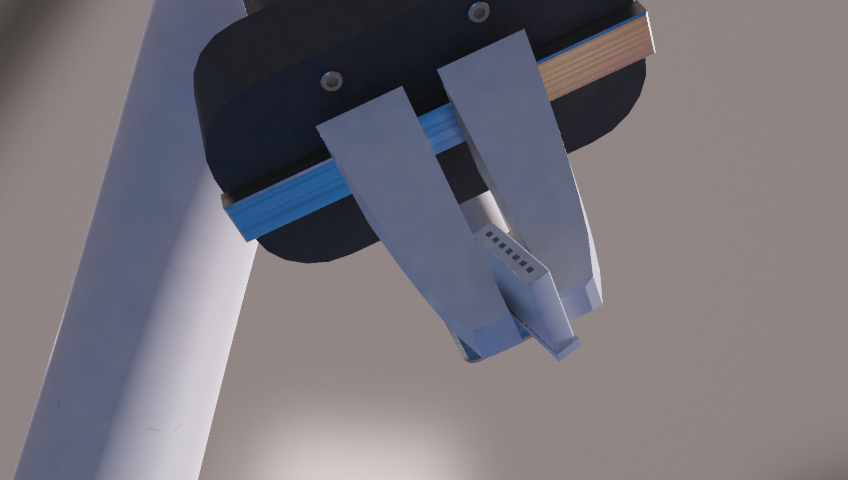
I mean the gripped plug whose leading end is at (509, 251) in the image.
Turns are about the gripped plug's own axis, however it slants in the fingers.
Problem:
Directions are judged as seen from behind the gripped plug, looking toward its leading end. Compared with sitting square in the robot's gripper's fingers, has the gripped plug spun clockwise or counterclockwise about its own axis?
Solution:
clockwise
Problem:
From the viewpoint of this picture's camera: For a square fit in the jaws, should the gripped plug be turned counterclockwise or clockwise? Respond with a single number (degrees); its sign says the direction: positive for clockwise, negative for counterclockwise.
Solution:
16
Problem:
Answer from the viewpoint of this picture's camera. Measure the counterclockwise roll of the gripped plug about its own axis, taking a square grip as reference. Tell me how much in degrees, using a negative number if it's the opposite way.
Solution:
16
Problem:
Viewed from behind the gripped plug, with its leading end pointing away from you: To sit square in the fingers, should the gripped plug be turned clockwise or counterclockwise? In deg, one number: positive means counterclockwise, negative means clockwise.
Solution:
16
